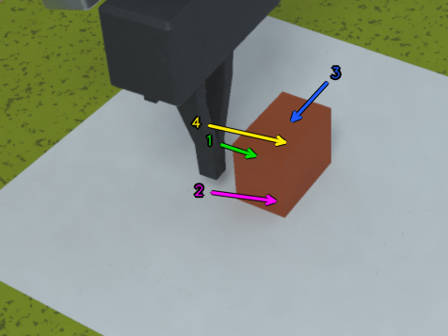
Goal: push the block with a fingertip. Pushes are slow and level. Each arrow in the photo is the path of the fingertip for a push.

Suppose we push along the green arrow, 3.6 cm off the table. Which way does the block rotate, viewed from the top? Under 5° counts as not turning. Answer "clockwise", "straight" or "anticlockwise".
anticlockwise
